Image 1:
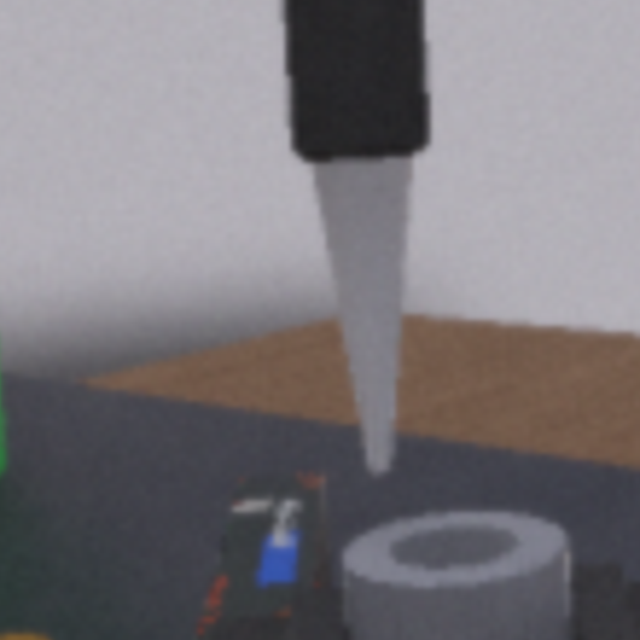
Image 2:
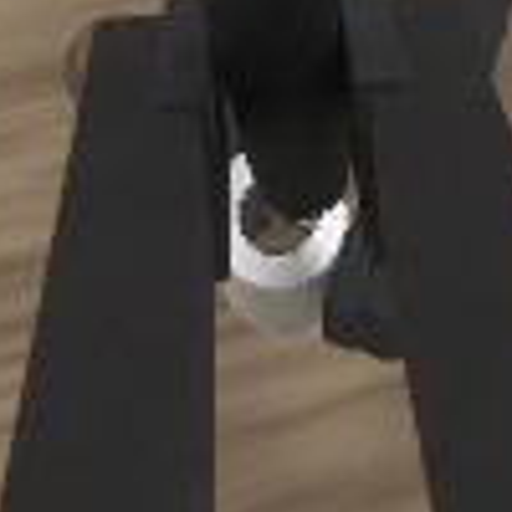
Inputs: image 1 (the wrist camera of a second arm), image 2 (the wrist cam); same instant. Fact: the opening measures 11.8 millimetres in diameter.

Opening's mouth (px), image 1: (454, 546)
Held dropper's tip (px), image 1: (379, 470)
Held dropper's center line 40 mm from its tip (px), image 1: (354, 27)
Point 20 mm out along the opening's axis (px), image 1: (437, 325)
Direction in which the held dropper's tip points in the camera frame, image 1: [0.06, 1.00, -0.02]
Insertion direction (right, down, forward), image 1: [0.08, 1.00, 0.02]
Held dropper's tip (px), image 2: (312, 223)
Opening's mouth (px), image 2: (277, 213)
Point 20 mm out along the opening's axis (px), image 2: (272, 173)
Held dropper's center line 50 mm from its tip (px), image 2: (291, 115)
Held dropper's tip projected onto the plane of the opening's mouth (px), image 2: (313, 237)
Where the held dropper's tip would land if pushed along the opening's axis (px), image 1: (386, 549)
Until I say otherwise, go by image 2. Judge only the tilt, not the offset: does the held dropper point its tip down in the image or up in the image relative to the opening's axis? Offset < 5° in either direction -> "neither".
neither
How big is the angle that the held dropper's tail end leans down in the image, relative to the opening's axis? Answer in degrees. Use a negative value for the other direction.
1
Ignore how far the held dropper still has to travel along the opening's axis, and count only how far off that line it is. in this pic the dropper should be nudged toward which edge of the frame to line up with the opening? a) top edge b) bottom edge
a
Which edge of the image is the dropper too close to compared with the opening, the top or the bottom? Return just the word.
bottom
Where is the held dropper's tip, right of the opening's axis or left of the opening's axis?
Right
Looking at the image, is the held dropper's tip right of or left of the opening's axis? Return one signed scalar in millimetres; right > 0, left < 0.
5.3
